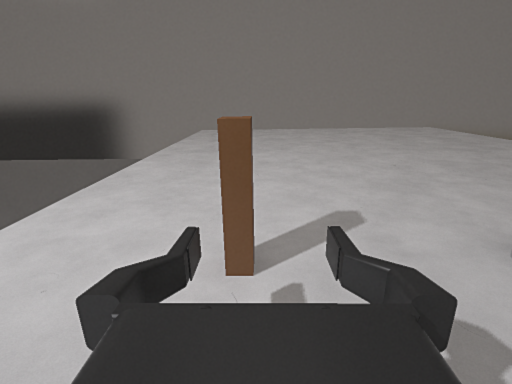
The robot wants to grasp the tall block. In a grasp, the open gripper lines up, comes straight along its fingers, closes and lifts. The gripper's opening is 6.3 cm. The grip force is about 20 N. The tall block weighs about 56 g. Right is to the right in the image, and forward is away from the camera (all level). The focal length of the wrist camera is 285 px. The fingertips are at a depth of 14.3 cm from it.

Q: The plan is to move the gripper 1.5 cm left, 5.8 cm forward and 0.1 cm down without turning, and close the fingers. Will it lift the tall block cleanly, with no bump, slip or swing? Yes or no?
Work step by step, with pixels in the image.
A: Open fingertips: (194, 203) and (284, 203)
Their height above the table: 5.6 cm
Way in: clear.
The fingers overlap it by 0.4 cm from their tips.
Width at the pads: 2.0 cm
Once gripped, the pads press on it head-on.
Weight: about 56 g
Center of mass: (238, 197)
The pads can hold that.
Answer: Yes
